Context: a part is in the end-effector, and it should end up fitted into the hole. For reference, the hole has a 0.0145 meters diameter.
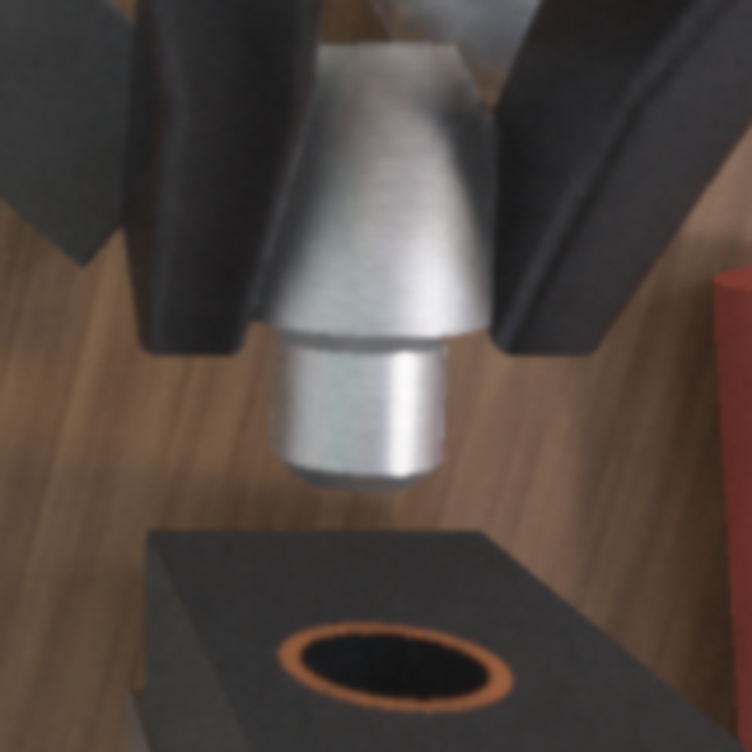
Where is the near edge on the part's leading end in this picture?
(352, 491)

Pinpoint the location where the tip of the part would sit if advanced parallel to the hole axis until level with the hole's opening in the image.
(349, 611)

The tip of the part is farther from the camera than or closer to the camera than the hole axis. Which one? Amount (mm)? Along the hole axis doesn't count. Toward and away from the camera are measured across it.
farther, 11 mm

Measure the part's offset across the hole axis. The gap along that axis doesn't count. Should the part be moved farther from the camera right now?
No

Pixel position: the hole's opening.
(393, 664)

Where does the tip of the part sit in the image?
(353, 476)

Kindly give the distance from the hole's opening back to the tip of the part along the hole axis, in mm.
12 mm

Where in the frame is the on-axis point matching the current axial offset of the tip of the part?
(397, 516)

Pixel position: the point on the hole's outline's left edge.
(298, 654)

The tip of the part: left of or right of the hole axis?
left

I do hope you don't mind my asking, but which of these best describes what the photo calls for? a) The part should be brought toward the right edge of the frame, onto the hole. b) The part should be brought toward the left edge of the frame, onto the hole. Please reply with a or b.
a

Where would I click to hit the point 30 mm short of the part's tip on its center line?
(365, 126)

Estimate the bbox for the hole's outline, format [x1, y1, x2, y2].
[298, 631, 492, 702]
